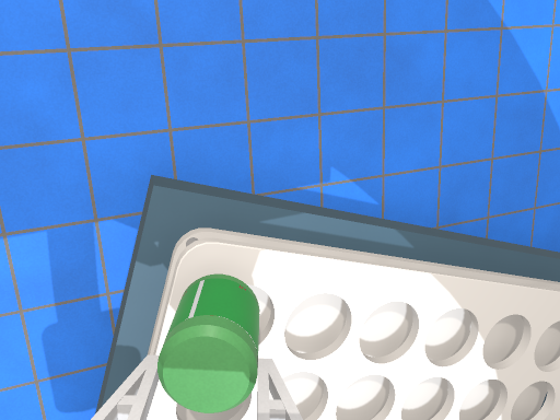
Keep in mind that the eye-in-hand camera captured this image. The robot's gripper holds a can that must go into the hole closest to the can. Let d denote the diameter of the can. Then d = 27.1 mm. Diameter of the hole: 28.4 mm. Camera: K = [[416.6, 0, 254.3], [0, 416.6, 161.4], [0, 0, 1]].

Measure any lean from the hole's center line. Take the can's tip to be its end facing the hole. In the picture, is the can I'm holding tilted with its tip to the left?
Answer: No
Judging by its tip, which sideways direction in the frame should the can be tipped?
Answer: Left
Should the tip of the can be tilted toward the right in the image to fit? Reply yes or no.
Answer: no
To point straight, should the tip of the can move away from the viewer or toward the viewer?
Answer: toward
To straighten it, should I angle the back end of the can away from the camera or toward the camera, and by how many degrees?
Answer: Away from the camera, 7.2 degrees
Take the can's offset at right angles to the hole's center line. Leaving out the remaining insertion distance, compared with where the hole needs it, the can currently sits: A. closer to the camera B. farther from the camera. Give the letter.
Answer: A
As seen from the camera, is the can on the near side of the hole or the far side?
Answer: near
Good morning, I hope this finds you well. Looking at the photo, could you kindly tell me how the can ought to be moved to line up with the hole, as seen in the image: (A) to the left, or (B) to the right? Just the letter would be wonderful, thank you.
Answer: B
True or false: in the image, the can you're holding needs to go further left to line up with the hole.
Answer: False
